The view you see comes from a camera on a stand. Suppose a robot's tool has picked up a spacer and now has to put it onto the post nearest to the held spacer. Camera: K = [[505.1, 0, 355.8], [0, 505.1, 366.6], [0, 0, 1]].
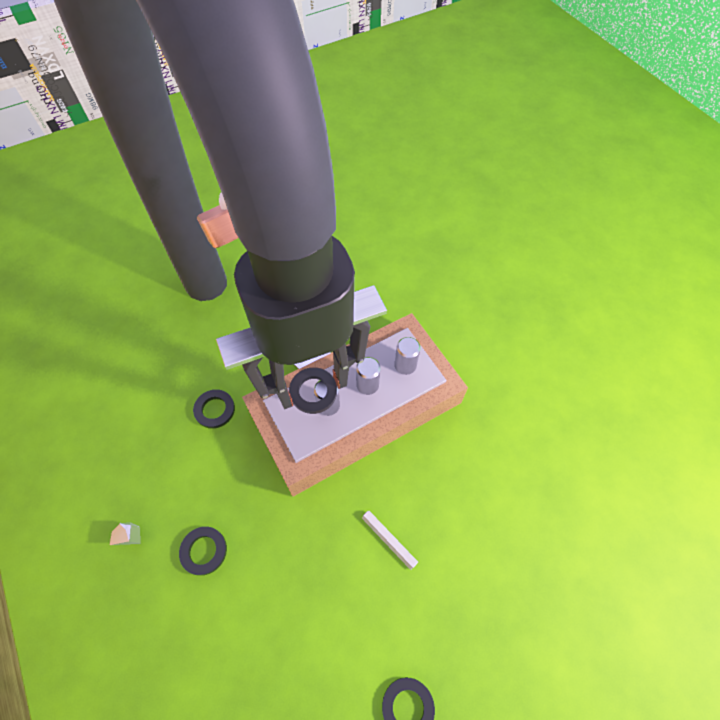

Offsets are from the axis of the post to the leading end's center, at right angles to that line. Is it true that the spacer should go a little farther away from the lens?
Yes
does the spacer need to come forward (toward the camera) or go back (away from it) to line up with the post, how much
back, 2.9 mm
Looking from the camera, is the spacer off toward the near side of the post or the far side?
Near side
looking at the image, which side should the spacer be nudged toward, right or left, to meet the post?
right
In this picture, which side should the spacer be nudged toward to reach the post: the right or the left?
It should be nudged toward the right.
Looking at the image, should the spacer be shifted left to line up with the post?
No
